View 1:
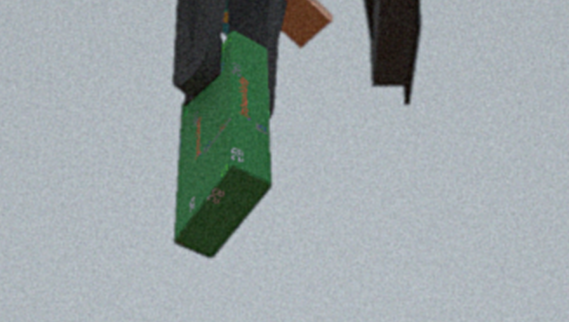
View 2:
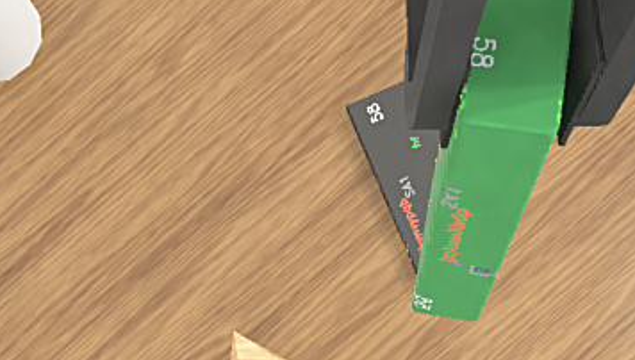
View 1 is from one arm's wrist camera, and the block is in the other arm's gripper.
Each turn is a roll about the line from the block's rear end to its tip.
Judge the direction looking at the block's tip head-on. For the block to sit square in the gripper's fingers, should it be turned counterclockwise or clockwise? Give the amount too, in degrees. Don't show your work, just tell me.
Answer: clockwise, 12 degrees

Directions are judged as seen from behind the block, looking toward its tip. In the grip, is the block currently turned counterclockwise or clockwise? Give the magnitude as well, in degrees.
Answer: clockwise, 12 degrees

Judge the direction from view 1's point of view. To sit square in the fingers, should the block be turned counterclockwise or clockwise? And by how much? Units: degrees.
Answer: clockwise, 12 degrees

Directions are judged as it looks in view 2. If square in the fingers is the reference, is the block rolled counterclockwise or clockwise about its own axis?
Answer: clockwise

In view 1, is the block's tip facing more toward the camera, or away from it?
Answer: toward
